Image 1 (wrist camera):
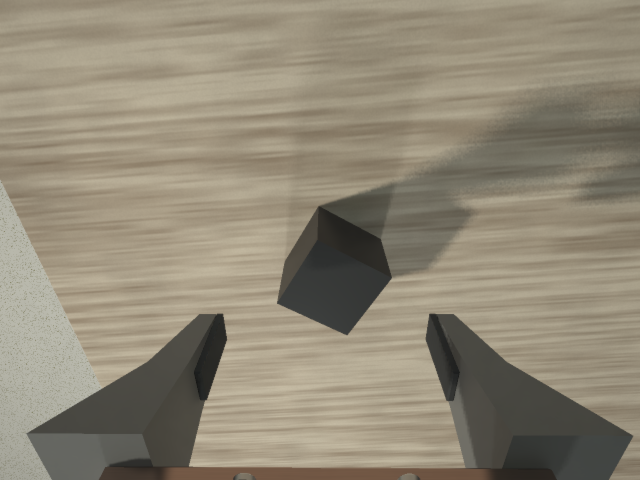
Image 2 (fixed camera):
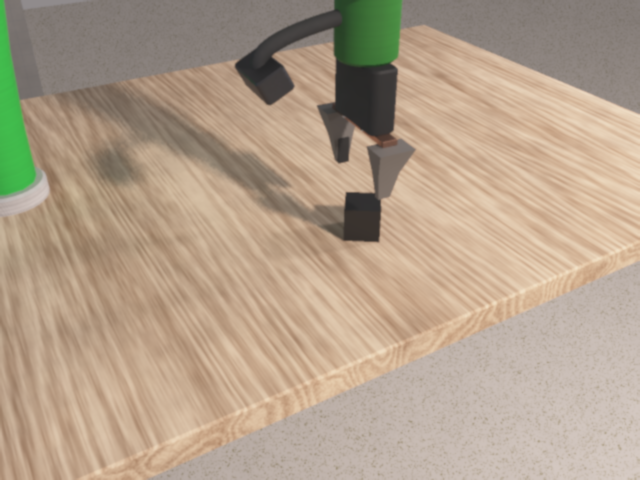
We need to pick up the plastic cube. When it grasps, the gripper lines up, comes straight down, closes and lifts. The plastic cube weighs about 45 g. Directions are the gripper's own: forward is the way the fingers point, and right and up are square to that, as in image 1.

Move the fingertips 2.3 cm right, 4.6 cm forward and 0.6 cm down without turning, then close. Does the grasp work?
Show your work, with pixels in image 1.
Open fingertips: [297, 272] and [451, 271]
Their height above the table: 2.1 cm
Way in: a finger hits the plastic cube at [295, 301].
Answer: No
